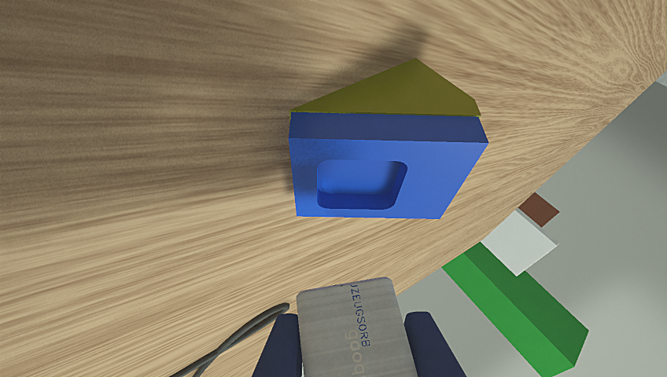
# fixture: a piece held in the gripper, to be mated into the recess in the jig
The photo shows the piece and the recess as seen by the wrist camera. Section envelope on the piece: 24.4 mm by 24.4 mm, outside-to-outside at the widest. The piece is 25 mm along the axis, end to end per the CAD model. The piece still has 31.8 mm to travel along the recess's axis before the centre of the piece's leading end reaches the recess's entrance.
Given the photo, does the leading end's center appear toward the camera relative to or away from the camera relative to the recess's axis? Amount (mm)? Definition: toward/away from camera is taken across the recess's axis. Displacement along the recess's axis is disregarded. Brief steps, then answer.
Leading end at [343, 294], recess at [359, 187]
Gap along the axis ≈ 31.8 mm
Pushed straight in, it lands at [340, 198]
Its miss has a component of 10.2 px away from the camera
Scale that way ≈ 1.72 px/mm
Offset = 10.2 / 1.72 = 5.9 mm
Answer: away, 5.9 mm

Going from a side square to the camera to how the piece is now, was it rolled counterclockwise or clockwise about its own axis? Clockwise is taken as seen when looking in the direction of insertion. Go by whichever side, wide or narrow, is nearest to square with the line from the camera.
clockwise

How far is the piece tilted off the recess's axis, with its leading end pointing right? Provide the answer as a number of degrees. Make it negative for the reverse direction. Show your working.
Leading end at [343, 294]
10 mm back along its center line: [350, 334]
If it were straight, that would be at [343, 334]
The difference has a component of 6.2 px right
At about 3.88 px/mm, that's 6.2 / 3.88 = 1.6 mm
Its tail end leans asin(1.6 / 10) = 9° that way, so its leading end points left
Answer: -9

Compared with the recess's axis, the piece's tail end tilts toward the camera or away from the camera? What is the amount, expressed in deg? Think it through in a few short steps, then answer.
If it were straight, the piece would be seen about 74° from end-on
It's seen about 77° from end-on
Its tail end leans 77 - 74 = 3° away from the camera, so its leading end points toward the camera
Answer: away, 3°

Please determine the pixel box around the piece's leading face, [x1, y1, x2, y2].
[297, 275, 389, 310]

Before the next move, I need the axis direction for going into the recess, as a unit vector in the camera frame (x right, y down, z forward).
[0.01, -0.81, 0.59]

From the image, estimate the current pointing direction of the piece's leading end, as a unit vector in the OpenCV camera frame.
[-0.16, -0.83, 0.54]

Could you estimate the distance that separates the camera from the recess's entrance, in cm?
10.0 cm

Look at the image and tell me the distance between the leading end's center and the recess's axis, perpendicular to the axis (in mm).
8.5 mm

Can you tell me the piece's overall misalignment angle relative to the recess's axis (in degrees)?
10°
